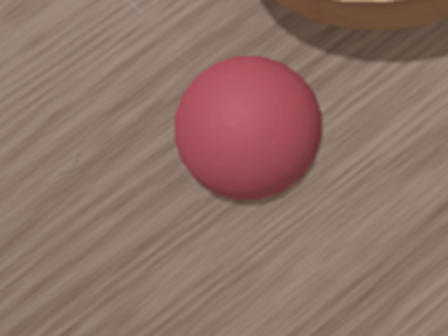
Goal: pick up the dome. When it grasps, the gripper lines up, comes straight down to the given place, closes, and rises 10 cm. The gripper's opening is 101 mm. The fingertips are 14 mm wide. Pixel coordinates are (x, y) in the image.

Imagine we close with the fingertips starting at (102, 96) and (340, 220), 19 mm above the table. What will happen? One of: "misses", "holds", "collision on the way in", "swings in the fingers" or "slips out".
slips out
